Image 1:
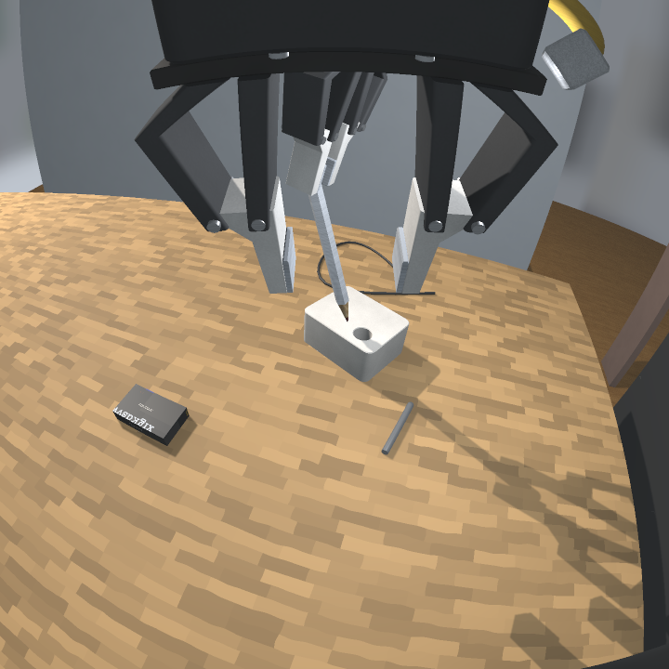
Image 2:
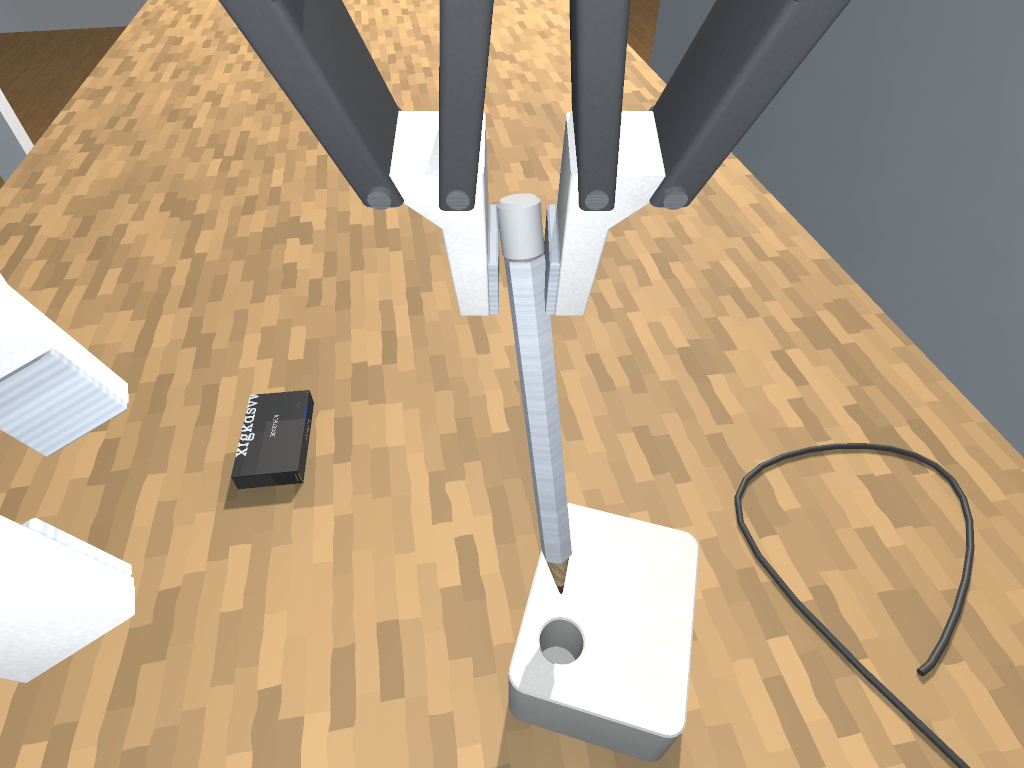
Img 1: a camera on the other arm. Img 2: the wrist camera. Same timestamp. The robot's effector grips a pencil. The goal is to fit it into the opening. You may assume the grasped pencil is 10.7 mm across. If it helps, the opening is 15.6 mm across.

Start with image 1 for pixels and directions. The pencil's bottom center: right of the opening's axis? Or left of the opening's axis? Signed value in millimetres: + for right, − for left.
-13.9

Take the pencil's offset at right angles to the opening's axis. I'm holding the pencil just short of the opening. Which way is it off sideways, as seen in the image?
Left.

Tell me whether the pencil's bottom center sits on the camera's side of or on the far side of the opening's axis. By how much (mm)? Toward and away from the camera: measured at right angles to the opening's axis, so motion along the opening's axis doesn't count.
Far side, 5.0 mm

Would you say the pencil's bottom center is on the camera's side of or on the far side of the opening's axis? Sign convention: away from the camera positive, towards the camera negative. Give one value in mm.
5.0

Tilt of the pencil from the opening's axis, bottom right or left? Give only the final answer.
Right
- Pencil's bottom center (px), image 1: (347, 321)
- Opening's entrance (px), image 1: (362, 333)
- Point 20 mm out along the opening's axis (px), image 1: (366, 314)
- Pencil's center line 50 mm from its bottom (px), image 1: (335, 270)
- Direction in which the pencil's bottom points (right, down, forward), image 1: [0.21, 0.73, 0.65]
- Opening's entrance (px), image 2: (561, 640)
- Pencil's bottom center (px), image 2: (561, 592)
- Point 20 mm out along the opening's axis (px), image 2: (565, 618)
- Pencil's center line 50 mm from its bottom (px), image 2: (549, 489)
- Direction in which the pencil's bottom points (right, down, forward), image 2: [0.12, 0.84, 0.52]
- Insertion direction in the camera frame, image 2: [0.00, 0.69, 0.73]
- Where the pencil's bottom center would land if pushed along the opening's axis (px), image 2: (560, 600)
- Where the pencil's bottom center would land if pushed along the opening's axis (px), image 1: (346, 327)
